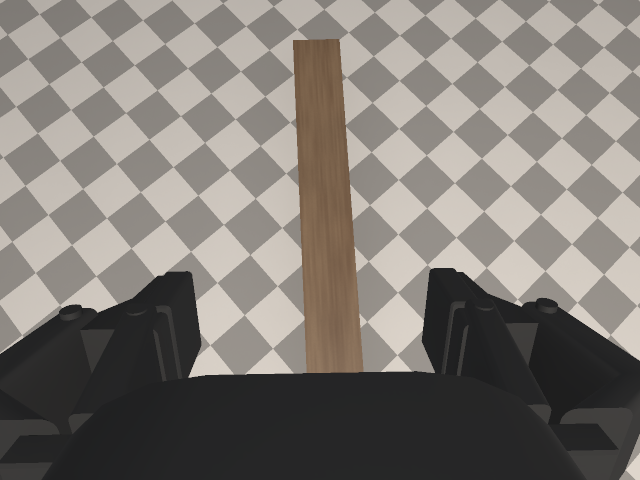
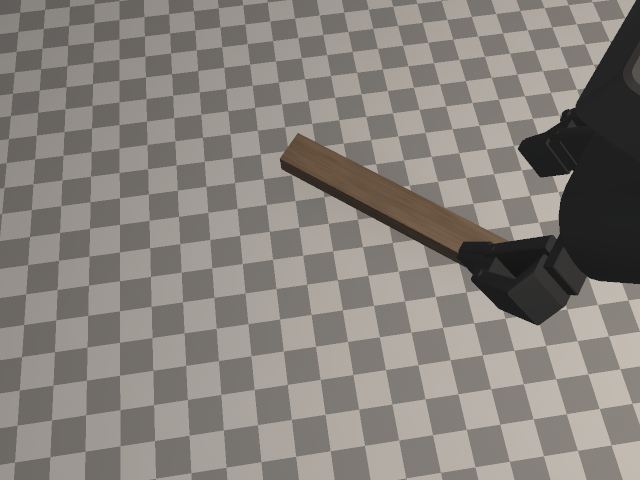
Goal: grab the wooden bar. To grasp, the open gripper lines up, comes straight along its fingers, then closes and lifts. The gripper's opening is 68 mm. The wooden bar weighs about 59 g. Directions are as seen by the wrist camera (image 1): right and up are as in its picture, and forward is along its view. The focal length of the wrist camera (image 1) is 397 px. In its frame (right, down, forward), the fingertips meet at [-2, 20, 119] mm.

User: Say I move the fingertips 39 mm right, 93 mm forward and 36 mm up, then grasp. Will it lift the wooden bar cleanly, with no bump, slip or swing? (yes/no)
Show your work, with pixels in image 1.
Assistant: Open fingertips: [325, 212] and [452, 211]
Their height above the table: 13 mm
Way in: a finger hits the wooden bar at [313, 243].
Answer: no

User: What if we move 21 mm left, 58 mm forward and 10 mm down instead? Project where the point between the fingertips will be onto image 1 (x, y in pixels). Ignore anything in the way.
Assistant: [266, 308]

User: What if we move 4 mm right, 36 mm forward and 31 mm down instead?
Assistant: [323, 372]

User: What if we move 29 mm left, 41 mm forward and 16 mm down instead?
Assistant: [242, 329]

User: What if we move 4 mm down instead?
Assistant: [312, 323]

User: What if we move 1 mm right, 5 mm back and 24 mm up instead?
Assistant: [314, 226]

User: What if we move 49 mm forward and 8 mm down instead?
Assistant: [314, 307]

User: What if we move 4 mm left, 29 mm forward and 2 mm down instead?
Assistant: [302, 300]

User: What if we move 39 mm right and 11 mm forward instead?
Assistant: [433, 302]
